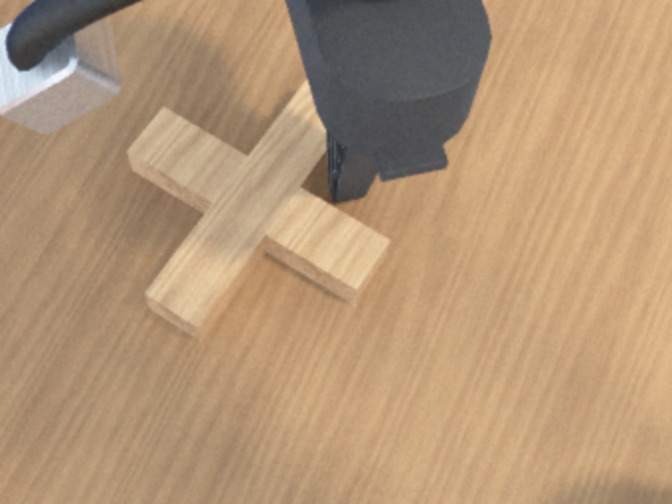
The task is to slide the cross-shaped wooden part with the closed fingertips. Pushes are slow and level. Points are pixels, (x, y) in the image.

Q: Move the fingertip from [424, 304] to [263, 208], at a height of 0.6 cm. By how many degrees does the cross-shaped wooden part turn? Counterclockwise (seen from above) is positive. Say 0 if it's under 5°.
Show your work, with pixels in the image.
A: In the image, it goes mostly left.
The center of mass is at [257, 204].
The push's line passes through the center of mass.
Pushing left, through the center of mass, slides it with almost no turn.
Answer: 0
